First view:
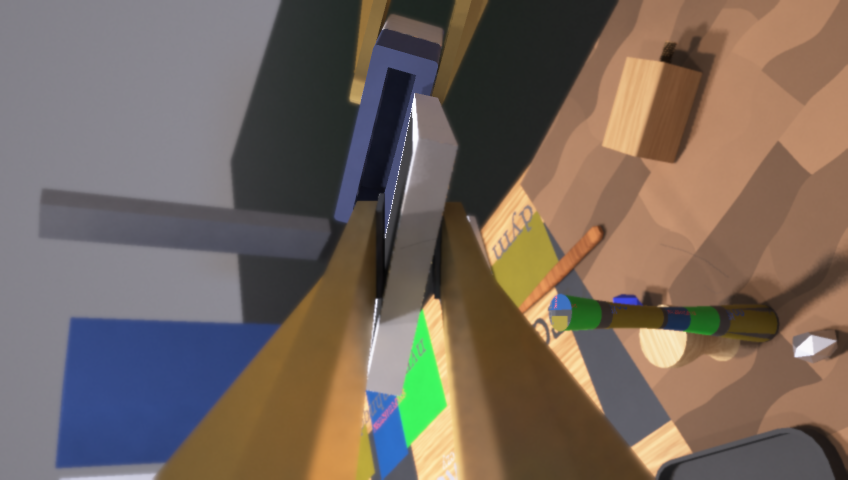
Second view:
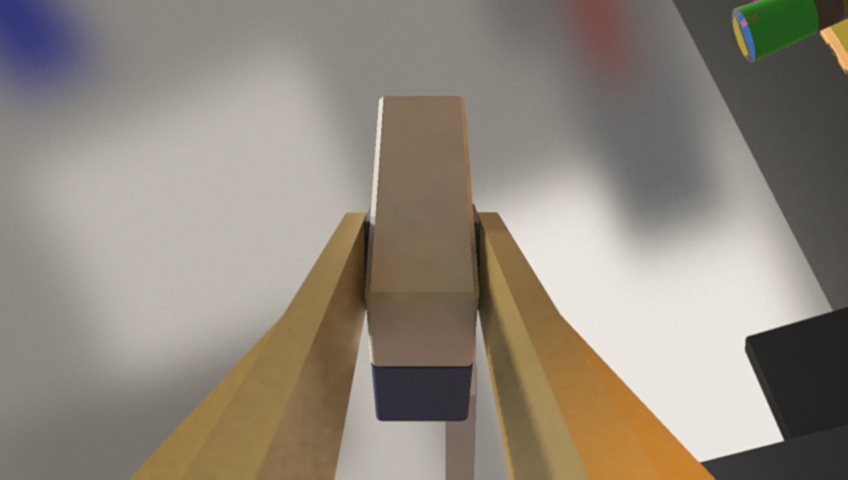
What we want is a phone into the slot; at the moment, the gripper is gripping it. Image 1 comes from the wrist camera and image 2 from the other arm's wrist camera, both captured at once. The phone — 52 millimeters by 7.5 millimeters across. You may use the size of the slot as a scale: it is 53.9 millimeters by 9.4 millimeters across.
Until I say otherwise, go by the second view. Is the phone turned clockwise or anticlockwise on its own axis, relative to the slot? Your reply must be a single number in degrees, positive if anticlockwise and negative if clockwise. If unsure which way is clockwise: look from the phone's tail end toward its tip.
3
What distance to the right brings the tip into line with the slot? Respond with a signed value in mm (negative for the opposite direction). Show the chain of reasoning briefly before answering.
Tip at [462, 329], slot at [422, 308]
Gap along the axis ≈ 11.4 mm
Pushed straight in, it lands at [464, 302]
Its miss has a component of 41.8 px to the right
Scale that way ≈ 3.82 px/mm
Offset = 41.8 / 3.82 = 10.9 mm
=> -10.9
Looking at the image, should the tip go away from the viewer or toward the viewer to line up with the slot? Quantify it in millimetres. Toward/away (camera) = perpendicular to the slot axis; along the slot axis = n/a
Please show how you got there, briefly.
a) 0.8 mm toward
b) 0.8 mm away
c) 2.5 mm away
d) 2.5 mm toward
The second view: tip at [462, 329], slot at [422, 308]
The first view: tip at [409, 174], slot at [382, 146]
Let g be the gap along the axis, d the offset away from the second view's camera, and s the offset to the right in the second view
s ≈ 10.9 mm
In the second view it looks 5.6 mm out along the axis: 0.63 g - 0.77 d + 0.04 s = 5.6
In the first view it looks 6.0 mm out along the axis: 0.41 g + 0.91 d - 0.08 s = 6.0
Solving: g = 11.2 mm, d = 2.5 mm
=> d
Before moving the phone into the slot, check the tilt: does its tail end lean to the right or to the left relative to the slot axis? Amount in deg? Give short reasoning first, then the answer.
Tip at [462, 329]
50 mm back along its center line: [460, 457]
If it were straight, that would be at [456, 423]
The difference has a component of 4.9 px to the right
At about 3.15 px/mm, that's 4.9 / 3.15 = 1.6 mm
Its tail end leans asin(1.6 / 50) = 2° that way, so its tip points to the left
=> 2 degrees right
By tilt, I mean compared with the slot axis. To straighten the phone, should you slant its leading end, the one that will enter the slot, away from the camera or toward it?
toward
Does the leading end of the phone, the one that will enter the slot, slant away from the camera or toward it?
away
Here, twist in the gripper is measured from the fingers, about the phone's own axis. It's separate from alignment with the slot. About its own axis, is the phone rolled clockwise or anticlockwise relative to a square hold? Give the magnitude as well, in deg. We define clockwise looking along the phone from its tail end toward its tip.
11 degrees clockwise
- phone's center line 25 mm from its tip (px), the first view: [409, 190]
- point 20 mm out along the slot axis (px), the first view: [375, 171]
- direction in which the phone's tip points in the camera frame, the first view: [-0.02, -0.29, 0.96]
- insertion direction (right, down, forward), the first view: [0.07, -0.51, 0.86]
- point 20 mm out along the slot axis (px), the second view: [422, 354]
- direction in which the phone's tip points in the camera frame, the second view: [-0.02, -0.86, -0.51]
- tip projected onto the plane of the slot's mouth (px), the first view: [412, 160]
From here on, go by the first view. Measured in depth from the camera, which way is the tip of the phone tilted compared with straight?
Away from the camera
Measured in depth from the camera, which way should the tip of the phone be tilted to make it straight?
Toward the camera
